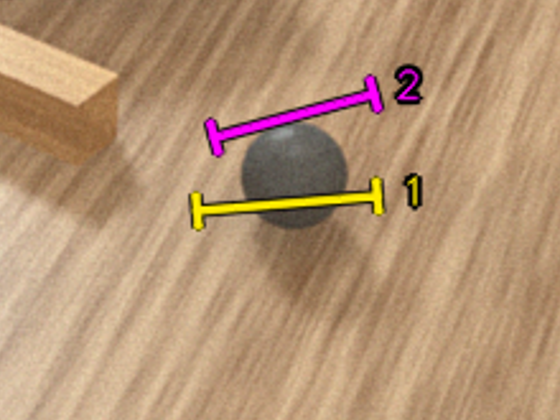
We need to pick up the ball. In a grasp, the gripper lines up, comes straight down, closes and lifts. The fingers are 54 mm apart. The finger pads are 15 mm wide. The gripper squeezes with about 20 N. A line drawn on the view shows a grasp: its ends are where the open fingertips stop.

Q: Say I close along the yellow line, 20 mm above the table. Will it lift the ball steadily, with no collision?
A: No
